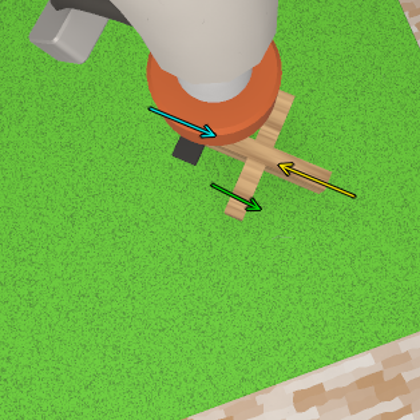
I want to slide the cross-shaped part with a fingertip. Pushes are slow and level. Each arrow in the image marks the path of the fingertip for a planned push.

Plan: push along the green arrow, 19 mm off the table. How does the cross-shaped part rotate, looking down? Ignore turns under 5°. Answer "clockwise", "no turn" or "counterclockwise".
counterclockwise
